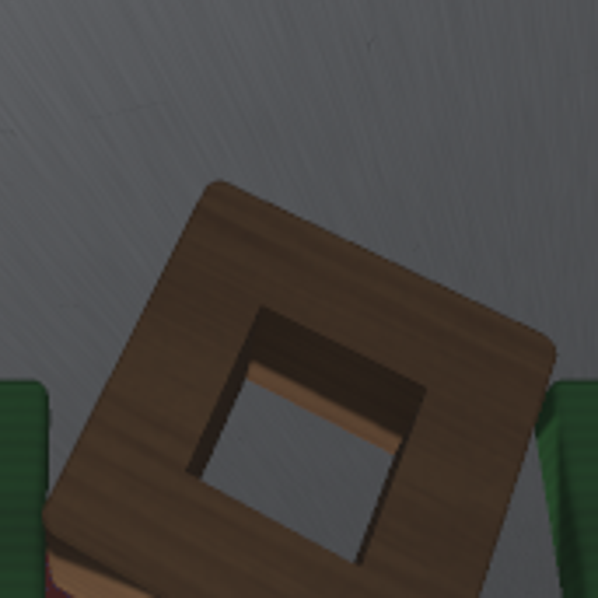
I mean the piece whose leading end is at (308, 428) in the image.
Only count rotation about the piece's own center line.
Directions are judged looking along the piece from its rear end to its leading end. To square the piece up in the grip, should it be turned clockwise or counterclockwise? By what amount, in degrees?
27 degrees clockwise
